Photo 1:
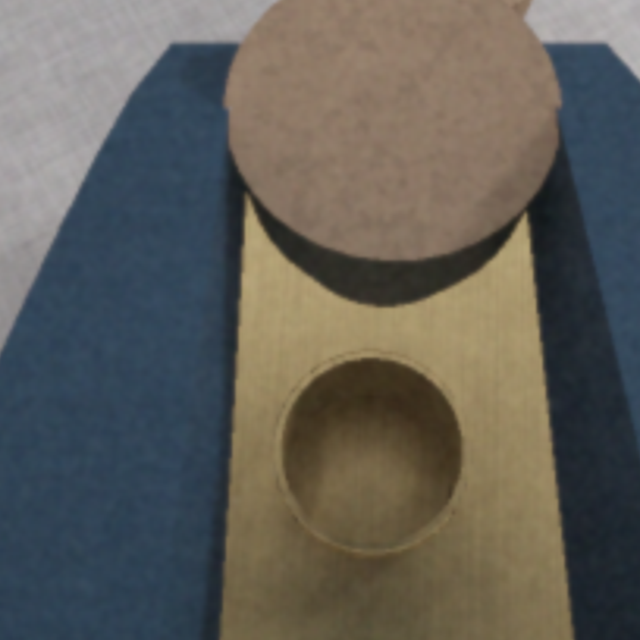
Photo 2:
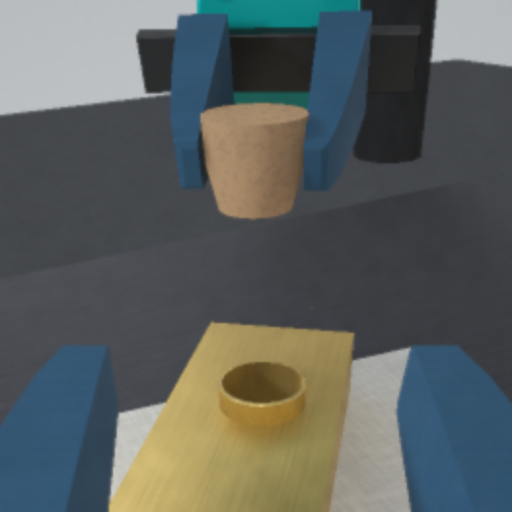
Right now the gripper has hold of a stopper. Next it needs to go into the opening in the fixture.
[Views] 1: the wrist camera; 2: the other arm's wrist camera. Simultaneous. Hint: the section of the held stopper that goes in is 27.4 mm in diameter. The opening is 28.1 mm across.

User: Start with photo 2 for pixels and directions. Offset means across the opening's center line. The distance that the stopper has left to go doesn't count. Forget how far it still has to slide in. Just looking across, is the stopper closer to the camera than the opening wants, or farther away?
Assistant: closer
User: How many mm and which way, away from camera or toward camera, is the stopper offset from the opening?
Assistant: 12 mm toward the camera.
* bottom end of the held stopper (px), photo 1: (383, 212)
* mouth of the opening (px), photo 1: (372, 447)
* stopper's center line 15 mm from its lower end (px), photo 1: (388, 151)
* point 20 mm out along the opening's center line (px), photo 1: (375, 419)
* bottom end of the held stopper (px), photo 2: (255, 206)
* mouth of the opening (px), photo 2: (261, 381)
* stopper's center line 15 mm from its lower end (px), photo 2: (254, 152)
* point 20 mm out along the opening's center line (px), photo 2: (261, 330)
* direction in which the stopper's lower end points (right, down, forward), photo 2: [0.03, 0.84, 0.54]
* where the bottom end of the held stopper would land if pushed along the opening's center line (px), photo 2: (257, 400)
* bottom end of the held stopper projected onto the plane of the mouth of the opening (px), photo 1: (370, 368)
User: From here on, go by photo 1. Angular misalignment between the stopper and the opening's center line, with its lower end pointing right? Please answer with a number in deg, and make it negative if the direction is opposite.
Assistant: 0
